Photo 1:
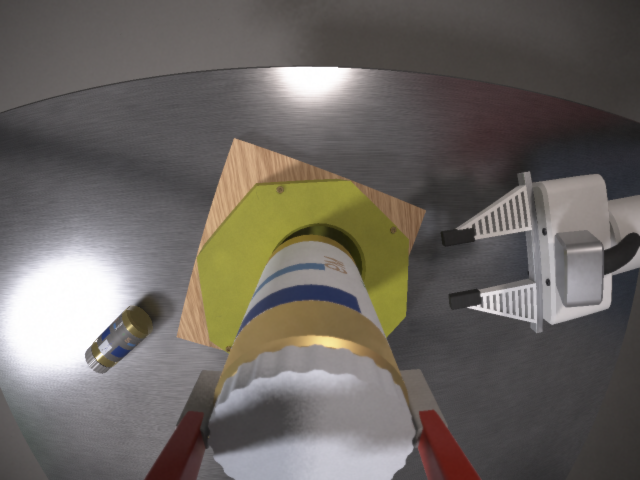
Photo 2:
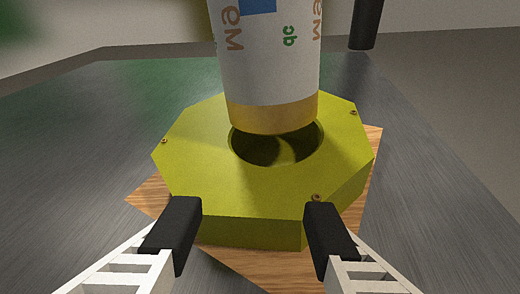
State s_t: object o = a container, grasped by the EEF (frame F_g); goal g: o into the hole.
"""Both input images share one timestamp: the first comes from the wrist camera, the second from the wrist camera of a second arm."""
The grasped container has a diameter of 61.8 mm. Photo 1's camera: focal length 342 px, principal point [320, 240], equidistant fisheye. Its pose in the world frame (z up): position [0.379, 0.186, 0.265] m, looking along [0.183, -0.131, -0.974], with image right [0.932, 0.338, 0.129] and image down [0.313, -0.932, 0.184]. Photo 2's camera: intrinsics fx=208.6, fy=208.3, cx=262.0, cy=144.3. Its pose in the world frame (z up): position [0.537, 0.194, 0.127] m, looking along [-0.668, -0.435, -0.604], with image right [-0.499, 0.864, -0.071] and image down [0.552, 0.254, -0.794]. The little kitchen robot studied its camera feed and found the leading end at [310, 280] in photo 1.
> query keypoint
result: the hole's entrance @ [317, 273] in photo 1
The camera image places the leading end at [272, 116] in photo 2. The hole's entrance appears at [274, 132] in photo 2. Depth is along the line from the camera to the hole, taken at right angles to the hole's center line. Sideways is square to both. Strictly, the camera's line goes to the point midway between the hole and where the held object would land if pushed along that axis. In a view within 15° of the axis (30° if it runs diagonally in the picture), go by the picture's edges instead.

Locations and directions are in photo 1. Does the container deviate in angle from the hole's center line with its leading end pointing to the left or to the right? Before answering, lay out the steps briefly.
Leading end at [310, 280]
50 mm back along its center line: [310, 313]
If it were straight, that would be at [328, 311]
The difference has a component of 15.9 px to the left
At about 1.94 px/mm, that's 15.9 / 1.94 = 8.2 mm
Its rear end leans asin(8.2 / 50) = 9° that way, so its leading end points to the right
Answer: Right
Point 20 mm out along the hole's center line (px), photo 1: [324, 282]
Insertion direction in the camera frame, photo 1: [-0.20, -0.21, 0.96]
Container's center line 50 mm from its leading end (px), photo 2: [267, 38]
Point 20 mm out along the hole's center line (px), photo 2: [272, 108]
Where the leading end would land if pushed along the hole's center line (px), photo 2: [273, 126]
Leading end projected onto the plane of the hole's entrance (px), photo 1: [308, 275]
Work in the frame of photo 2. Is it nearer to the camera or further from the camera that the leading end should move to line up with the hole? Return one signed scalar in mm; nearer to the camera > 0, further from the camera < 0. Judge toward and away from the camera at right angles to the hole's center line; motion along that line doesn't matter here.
6.6
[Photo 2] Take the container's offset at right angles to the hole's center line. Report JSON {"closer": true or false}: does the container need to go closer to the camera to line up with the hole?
{"closer": true}
